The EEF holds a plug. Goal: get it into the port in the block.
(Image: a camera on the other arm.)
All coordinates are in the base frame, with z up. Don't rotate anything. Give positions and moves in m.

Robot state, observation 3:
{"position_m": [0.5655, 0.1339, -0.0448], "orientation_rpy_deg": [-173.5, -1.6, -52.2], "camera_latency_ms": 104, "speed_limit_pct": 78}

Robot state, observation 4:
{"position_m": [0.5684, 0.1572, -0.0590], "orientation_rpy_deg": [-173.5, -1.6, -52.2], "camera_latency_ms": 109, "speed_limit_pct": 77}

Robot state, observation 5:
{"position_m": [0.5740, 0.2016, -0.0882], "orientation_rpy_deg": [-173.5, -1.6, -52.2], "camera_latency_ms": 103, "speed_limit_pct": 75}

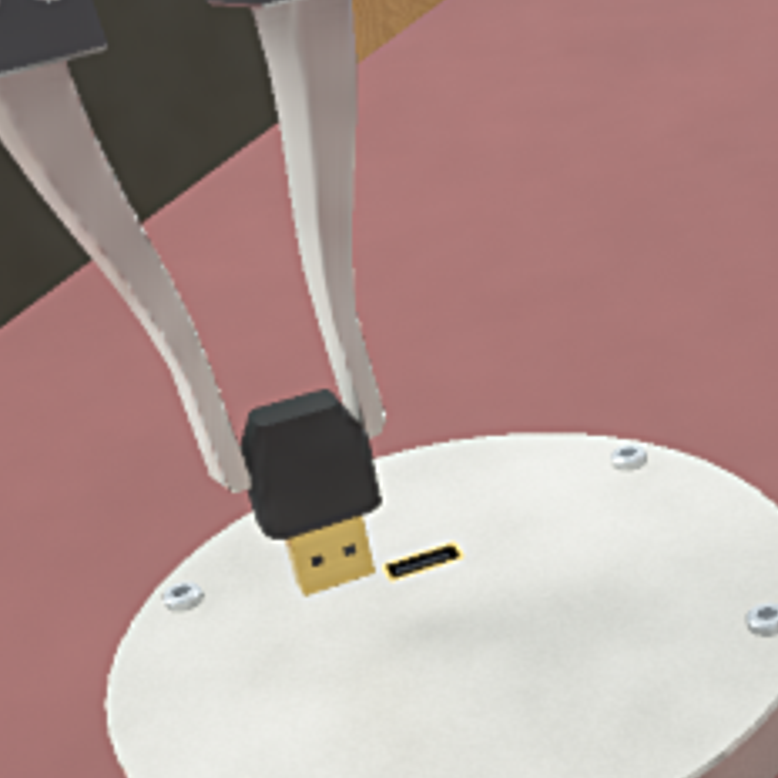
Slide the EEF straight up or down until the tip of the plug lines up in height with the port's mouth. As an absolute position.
[0.5740, 0.2016, -0.0978]
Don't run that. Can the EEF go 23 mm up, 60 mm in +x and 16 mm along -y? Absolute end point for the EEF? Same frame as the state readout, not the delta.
[0.6340, 0.1856, -0.0652]
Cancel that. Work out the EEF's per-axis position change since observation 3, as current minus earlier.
[0.0085, 0.0677, -0.0434]
